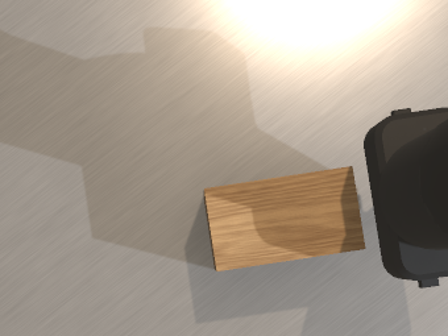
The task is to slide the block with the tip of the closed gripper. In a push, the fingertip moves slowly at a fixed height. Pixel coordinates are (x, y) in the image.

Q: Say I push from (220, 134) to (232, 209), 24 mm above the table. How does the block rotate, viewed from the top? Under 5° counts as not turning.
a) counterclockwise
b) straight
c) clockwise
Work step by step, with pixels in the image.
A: In the image, it goes mostly down.
The center of mass is at (279, 220).
The push's line passes left of the center of mass.
Pushing down, left of the center of mass, turns it counterclockwise.
Answer: a
